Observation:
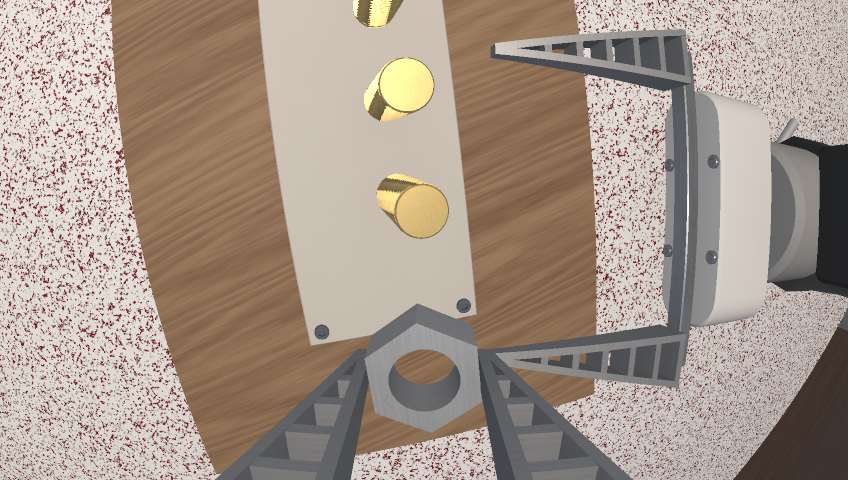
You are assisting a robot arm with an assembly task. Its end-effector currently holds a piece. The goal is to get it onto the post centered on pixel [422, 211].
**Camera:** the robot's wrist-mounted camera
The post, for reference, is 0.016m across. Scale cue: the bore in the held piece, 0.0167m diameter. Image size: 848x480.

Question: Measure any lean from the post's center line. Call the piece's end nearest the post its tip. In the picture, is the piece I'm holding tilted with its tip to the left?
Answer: No
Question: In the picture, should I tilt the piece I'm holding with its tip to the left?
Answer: Yes
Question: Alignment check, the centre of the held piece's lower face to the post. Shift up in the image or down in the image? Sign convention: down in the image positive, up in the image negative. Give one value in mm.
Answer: -35
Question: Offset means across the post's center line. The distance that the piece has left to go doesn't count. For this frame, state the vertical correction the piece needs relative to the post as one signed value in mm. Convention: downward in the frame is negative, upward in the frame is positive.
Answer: +35 mm
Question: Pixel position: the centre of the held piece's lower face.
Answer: (424, 356)
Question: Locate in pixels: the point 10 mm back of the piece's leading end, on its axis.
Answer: (424, 374)
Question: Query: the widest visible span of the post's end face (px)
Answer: 53 px
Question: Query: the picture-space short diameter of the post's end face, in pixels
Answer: 51 px
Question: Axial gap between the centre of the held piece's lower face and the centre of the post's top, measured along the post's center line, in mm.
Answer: Unclear from nearly end-on: roughly 7 to 21 mm. A side view would help.
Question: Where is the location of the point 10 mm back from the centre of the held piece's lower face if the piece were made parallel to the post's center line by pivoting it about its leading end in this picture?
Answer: (433, 374)
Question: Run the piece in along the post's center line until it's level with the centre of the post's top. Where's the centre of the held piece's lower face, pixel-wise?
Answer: (411, 330)
